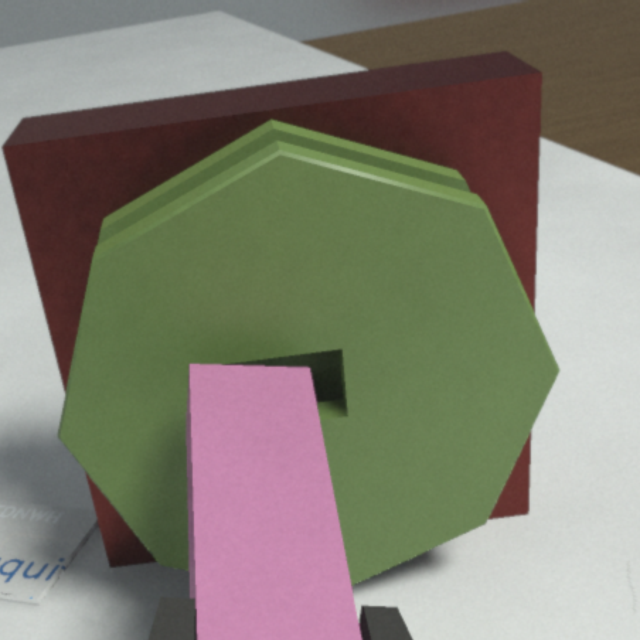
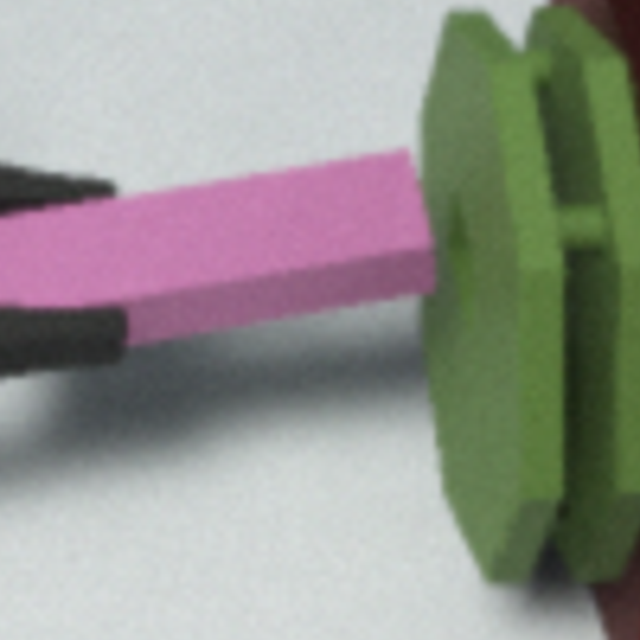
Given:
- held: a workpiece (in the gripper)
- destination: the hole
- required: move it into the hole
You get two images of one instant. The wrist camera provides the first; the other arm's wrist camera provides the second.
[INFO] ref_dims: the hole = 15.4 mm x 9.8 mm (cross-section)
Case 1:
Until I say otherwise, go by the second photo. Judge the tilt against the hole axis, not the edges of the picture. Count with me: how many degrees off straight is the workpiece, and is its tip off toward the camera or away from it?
6 degrees, toward the camera.
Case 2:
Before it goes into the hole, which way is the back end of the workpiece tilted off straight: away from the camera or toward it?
The back end is tilted 6° away from the camera.
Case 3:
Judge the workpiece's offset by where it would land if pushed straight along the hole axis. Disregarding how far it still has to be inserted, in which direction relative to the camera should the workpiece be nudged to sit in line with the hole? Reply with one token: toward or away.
toward
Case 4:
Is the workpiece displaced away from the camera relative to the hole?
Yes
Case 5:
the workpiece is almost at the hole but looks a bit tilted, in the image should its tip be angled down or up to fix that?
its tip should be angled down.
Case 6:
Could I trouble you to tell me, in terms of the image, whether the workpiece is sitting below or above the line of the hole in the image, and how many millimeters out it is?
Above, 4.9 mm
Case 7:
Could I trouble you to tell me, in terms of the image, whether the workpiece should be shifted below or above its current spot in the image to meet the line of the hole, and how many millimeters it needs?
Below, 4.9 mm
